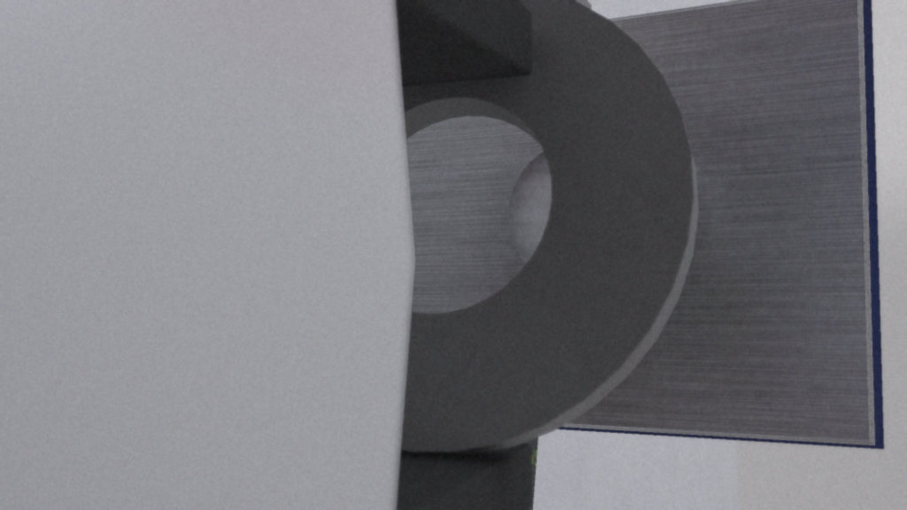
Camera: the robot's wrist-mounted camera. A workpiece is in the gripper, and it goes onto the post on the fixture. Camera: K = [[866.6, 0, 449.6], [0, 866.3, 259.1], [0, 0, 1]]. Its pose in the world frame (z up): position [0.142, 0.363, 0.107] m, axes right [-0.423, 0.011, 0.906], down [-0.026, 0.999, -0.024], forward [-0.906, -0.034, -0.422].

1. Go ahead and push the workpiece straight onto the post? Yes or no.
No. Swing the workpiece's rear end 15 degrees toward the bottom of the picture, pivoting on its leading end. Move the workpiece 3 mm toward the top of the picture and 7 mm nearer to the camera. Then slide it straight on.

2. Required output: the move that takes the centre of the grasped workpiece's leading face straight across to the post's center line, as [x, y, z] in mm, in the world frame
[0.0, -1.5, 7.9]

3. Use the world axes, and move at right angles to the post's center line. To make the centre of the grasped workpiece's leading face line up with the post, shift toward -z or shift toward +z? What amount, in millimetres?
8 mm +z

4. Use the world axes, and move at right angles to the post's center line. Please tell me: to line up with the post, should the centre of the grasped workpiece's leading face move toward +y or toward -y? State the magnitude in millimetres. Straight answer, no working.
1 mm -y

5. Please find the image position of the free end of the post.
(577, 214)

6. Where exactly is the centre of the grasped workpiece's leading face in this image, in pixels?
(456, 216)

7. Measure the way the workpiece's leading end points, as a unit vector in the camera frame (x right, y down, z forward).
[0.35, 0.27, 0.89]

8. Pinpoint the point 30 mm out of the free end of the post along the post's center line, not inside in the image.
(496, 195)

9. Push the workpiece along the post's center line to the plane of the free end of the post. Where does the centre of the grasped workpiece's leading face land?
(524, 226)

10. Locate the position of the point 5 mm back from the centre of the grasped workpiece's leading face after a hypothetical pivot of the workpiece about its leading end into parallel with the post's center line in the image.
(438, 213)
